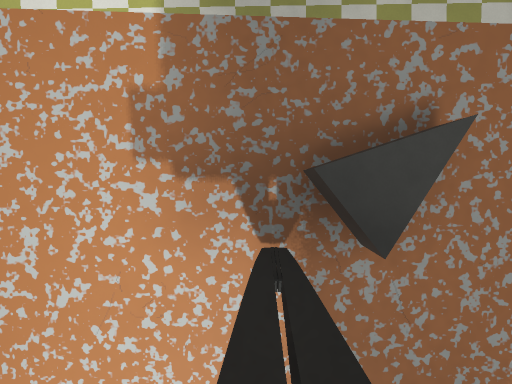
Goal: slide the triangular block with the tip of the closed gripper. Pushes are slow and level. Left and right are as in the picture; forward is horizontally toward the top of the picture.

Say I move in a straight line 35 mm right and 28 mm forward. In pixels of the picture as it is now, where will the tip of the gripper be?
(343, 196)

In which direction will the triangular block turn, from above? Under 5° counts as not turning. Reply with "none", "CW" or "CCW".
none
